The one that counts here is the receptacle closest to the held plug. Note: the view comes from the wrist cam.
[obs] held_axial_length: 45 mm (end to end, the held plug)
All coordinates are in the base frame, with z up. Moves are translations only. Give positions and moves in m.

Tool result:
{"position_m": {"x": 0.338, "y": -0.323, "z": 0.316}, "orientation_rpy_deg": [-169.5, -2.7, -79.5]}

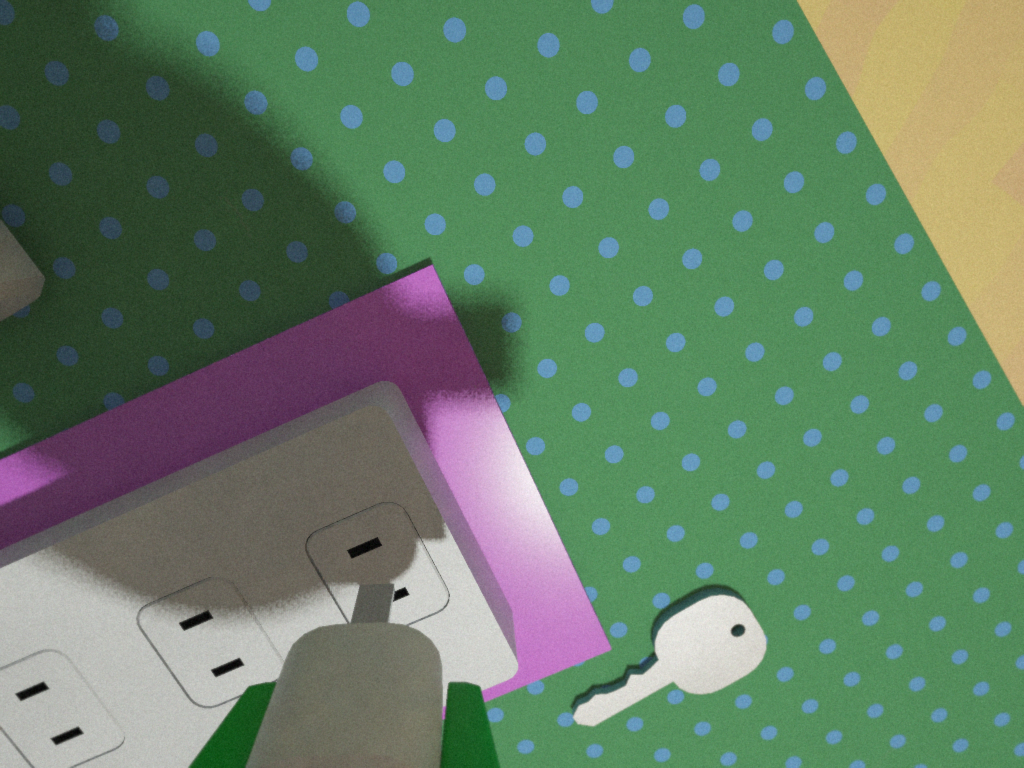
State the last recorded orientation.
[-169.5, -2.7, -79.5]
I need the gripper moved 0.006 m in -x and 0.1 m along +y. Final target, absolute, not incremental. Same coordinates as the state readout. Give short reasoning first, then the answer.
Now at {"x": 0.338, "y": -0.323, "z": 0.316}
Move by {"x": -0.006, "y": 0.100, "z": 0.000}
x: 0.338 - 0.006 = 0.332
y: -0.323 + 0.100 = -0.223
z: 0.316 + 0.000 = 0.316
Final answer: {"x": 0.332, "y": -0.223, "z": 0.316}
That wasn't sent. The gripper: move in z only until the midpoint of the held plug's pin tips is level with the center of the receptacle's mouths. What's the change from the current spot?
{"x": 0.000, "y": 0.000, "z": -0.013}
